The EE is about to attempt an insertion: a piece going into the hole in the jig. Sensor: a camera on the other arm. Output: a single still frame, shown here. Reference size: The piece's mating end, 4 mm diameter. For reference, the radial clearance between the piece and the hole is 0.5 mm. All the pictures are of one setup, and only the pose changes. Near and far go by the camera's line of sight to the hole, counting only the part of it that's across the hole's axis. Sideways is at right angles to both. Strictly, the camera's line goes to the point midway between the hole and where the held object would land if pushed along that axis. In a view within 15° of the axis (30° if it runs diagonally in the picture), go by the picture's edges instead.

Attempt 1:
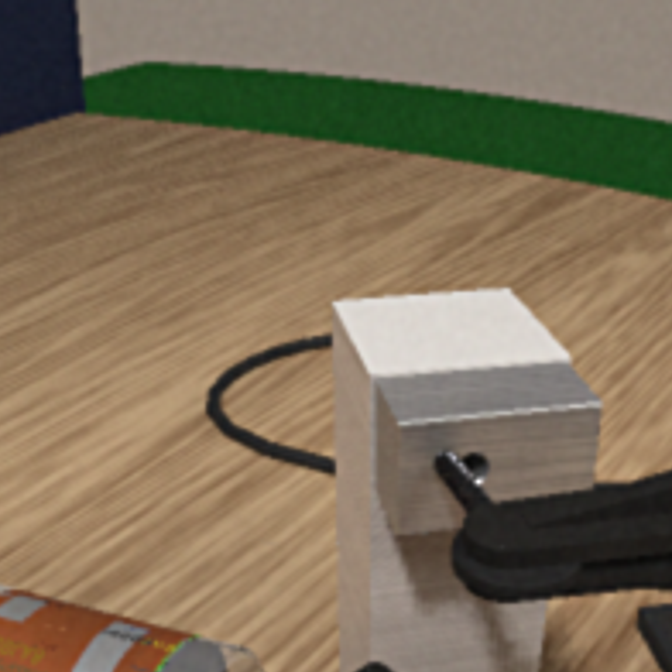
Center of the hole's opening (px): [473, 468]
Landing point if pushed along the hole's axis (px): [444, 460]

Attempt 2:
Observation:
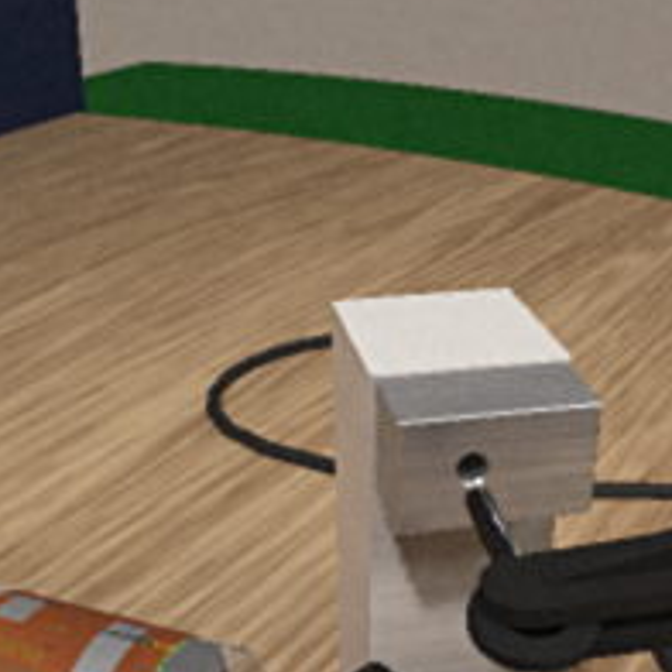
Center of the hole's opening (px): [473, 468]
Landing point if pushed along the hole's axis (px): [461, 470]

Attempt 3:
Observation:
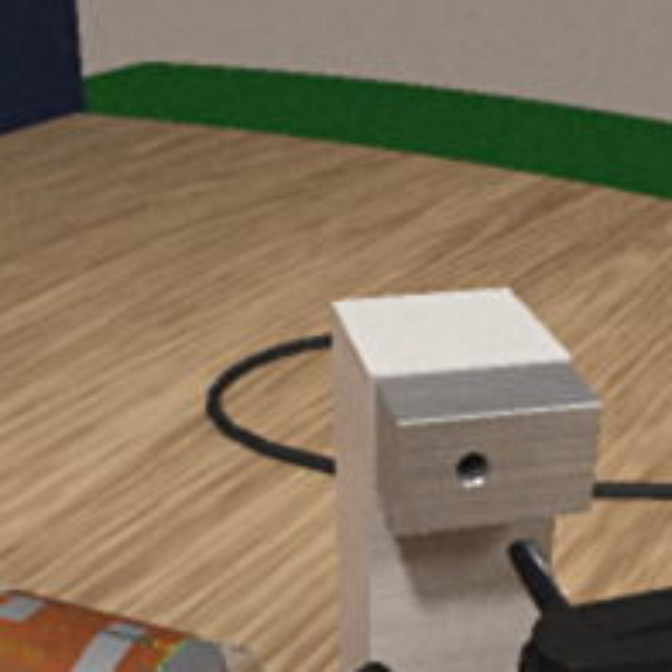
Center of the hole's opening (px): [473, 468]
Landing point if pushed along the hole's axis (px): [473, 468]

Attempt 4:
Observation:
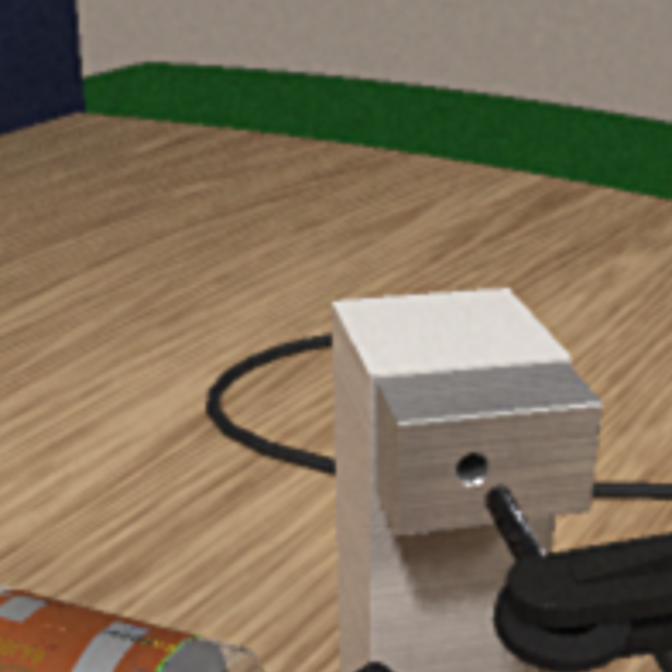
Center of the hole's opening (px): [473, 468]
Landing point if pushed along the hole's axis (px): [472, 456]

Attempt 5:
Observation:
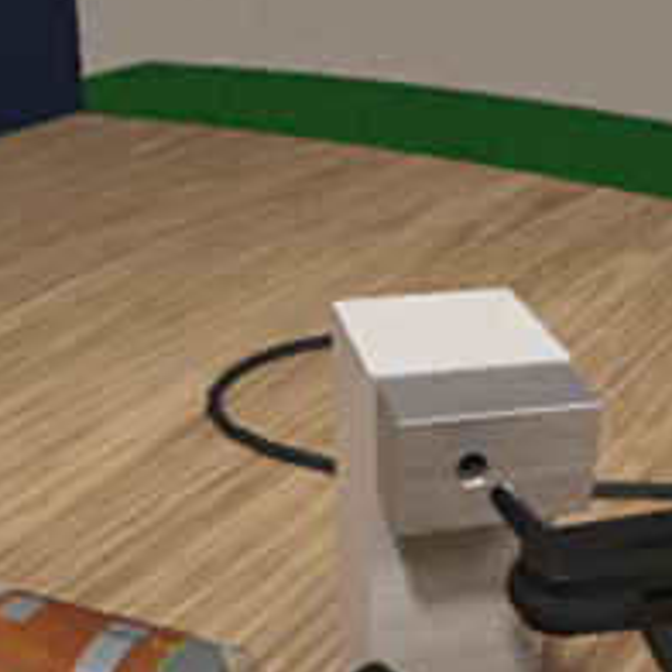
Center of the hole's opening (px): [473, 468]
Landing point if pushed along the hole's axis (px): [483, 464]

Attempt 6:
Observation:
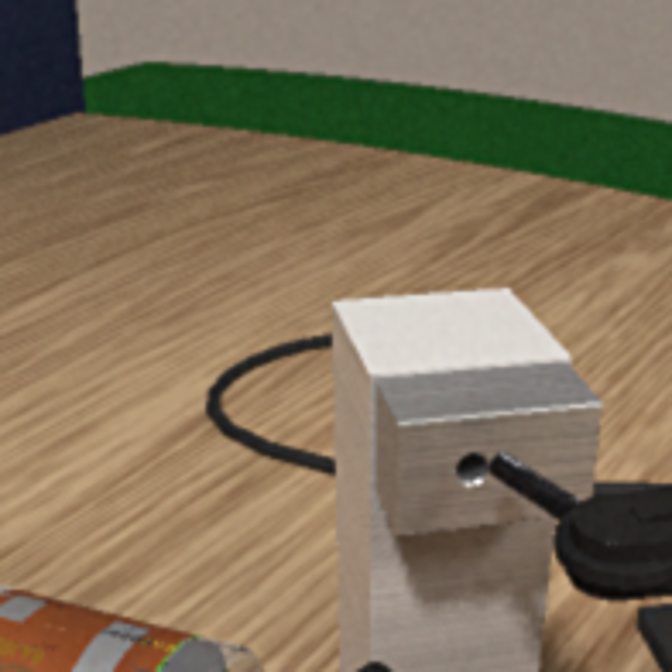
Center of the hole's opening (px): [473, 468]
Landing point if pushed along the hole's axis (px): [485, 442]

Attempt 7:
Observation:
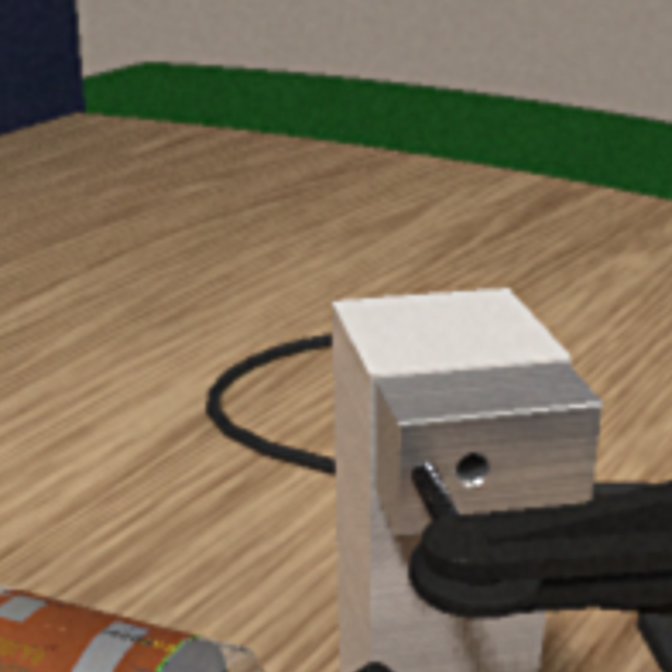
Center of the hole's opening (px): [473, 468]
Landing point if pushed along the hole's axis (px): [421, 469]
